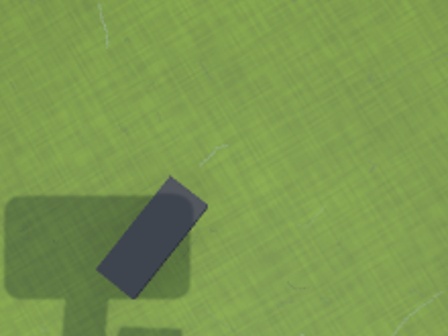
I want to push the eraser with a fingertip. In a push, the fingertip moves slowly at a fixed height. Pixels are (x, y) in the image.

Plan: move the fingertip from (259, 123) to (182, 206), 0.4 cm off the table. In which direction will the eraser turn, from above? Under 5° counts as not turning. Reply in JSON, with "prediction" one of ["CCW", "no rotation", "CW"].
{"prediction": "no rotation"}
